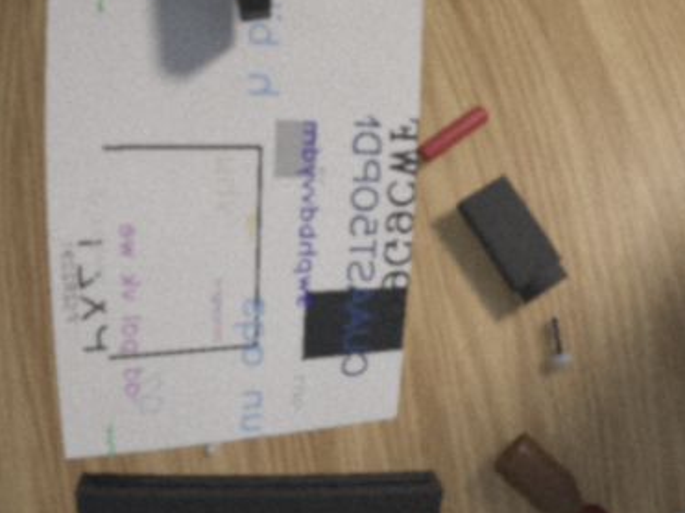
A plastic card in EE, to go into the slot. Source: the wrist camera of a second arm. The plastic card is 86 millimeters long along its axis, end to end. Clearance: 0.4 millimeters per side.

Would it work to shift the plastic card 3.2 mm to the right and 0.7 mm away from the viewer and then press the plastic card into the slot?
Not yet. Turn the plastic card 16° clockwise, as seen from its rear end. Then make that move, and push it straight in.

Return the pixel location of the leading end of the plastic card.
(241, 438)

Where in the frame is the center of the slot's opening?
(261, 483)

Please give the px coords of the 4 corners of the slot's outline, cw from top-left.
(97, 478), (420, 476), (423, 481), (95, 484)

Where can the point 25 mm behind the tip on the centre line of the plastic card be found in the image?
(244, 279)

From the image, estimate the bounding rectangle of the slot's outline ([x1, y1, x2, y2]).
[95, 476, 423, 484]

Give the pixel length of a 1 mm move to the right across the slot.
6.2

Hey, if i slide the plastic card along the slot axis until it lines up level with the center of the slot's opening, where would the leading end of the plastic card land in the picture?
(241, 485)

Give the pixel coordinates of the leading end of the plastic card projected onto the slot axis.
(262, 436)

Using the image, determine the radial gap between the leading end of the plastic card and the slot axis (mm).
3.3
